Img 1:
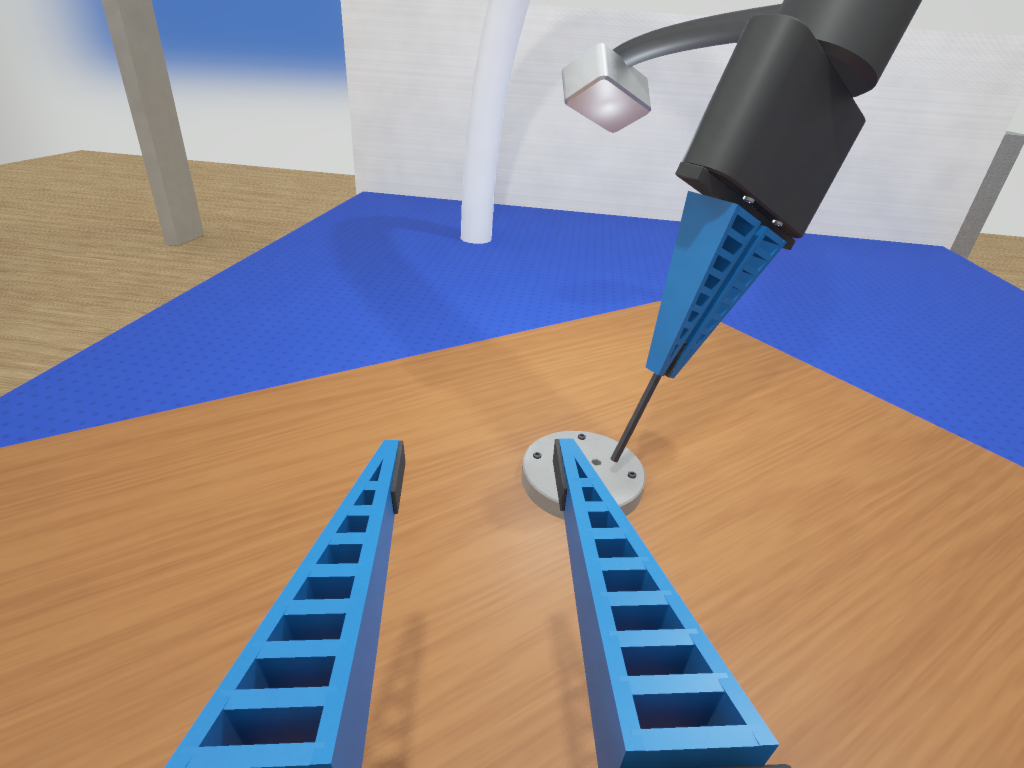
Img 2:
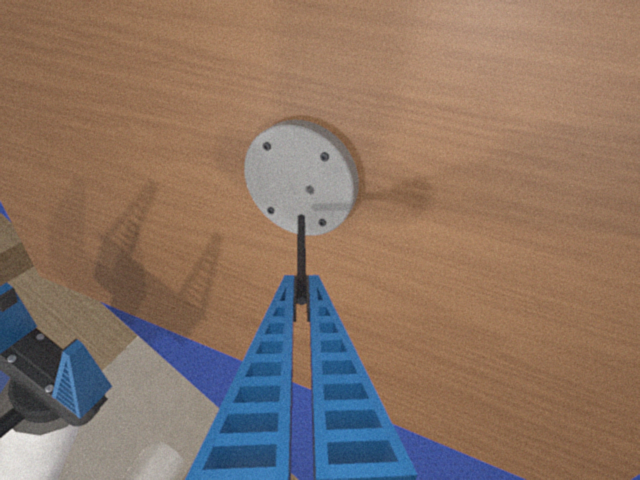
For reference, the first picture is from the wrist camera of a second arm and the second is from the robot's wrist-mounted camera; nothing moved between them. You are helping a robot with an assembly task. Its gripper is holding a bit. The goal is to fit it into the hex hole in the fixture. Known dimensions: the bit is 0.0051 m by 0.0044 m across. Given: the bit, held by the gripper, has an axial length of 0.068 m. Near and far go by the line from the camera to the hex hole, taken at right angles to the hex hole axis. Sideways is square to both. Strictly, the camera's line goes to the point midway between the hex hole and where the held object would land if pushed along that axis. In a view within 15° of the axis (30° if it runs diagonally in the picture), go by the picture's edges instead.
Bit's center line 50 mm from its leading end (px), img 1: (654, 380)
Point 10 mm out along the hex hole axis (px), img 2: (303, 197)
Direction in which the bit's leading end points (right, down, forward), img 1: [-0.39, 0.88, 0.26]
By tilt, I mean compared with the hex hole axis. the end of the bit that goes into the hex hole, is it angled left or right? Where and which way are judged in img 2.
left
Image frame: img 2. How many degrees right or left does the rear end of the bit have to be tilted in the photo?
20° left.
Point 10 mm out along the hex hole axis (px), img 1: (599, 448)
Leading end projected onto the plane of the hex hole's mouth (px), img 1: (611, 474)
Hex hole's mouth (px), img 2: (309, 190)
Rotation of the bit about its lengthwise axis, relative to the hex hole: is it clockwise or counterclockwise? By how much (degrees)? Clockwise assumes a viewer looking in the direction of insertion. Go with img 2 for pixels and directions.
Hard to tell from this view: probably between 23° clockwise and 9° counterclockwise. A closer look or another angle would help.
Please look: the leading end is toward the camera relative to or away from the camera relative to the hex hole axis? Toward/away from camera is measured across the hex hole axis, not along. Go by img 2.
Away
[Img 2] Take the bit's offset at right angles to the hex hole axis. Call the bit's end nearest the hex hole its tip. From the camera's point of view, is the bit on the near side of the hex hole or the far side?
The far side.
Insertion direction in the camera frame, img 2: [0.36, -0.53, 0.77]
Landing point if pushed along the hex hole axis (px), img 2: (308, 209)
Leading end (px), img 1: (613, 460)
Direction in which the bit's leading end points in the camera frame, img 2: [-0.05, -0.59, 0.81]
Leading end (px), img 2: (301, 217)
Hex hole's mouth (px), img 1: (596, 461)
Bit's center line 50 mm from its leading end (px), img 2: (301, 274)
